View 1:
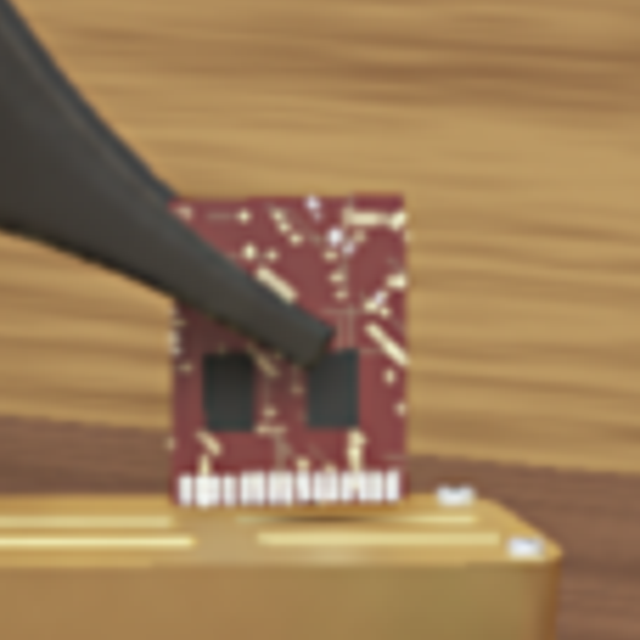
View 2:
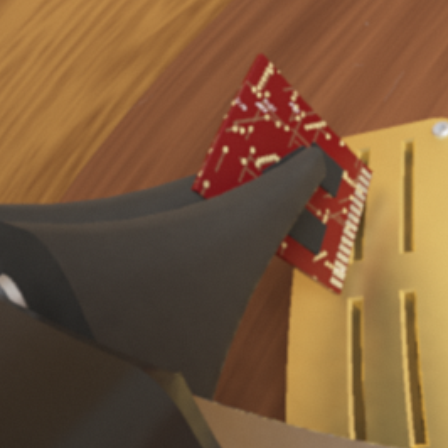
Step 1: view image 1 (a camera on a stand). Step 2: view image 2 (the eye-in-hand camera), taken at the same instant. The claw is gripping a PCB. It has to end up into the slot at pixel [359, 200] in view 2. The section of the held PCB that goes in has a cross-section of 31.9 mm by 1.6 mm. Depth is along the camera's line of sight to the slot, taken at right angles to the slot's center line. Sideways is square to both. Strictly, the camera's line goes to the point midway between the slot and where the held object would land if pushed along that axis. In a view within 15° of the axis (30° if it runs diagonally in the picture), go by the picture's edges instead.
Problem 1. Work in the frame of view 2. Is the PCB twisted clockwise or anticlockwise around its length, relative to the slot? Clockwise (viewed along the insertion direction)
clockwise

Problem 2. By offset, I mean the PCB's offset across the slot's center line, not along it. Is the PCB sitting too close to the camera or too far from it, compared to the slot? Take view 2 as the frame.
Too close

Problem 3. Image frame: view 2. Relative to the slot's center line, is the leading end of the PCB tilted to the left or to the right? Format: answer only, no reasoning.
right

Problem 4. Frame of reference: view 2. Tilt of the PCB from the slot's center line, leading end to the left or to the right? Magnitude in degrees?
right, 11°

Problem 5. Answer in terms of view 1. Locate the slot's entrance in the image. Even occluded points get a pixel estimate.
(359, 519)

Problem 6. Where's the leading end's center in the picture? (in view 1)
(288, 504)

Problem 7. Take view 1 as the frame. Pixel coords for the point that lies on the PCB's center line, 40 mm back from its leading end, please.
(287, 210)

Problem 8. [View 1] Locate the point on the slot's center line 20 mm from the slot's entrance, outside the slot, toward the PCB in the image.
(368, 375)

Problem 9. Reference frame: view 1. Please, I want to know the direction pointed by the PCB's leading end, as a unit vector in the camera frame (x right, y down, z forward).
[0.02, 1.00, 0.08]

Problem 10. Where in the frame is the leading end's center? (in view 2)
(354, 230)

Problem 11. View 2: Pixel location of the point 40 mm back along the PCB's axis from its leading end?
(232, 122)

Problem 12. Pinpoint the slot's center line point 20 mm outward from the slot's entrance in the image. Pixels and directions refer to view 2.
(324, 146)

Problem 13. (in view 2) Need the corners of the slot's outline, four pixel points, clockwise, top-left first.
(360, 150), (368, 149), (361, 258), (351, 260)

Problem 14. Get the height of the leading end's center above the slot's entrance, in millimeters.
2 mm

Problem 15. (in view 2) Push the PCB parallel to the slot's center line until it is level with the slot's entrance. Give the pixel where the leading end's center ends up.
(358, 236)

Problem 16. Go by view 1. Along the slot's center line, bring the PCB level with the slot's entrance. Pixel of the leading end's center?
(287, 520)

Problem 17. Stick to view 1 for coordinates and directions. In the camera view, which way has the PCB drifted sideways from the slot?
To the left
